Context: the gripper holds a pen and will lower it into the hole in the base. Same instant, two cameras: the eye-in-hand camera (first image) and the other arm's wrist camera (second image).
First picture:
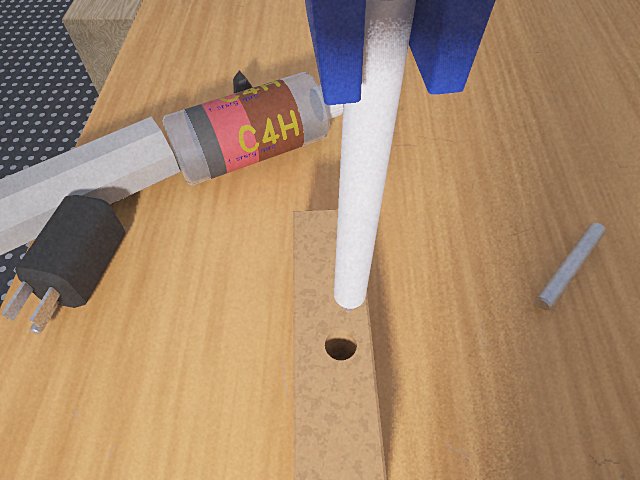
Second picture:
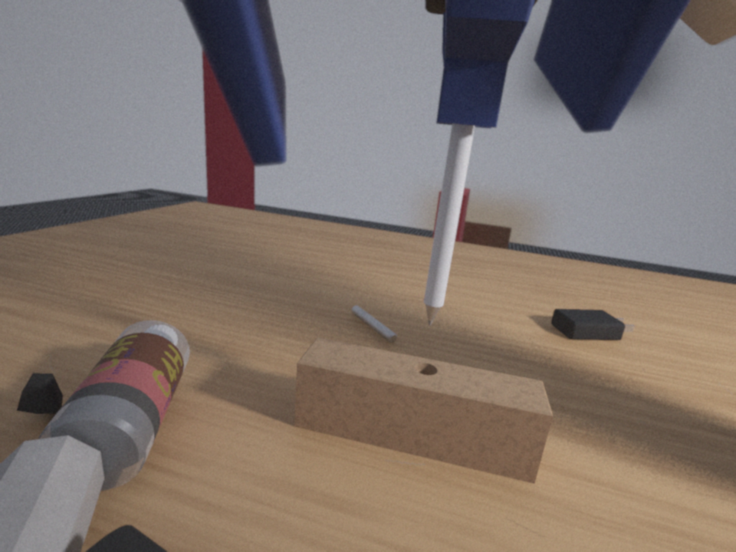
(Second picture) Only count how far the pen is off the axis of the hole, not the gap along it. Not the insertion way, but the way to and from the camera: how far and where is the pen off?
2.1 mm too far from the camera
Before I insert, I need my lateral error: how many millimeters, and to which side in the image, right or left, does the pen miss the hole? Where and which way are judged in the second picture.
1.4 mm, left
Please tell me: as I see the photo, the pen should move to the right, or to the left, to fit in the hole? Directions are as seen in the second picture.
To the right
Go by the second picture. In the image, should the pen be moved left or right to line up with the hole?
Right
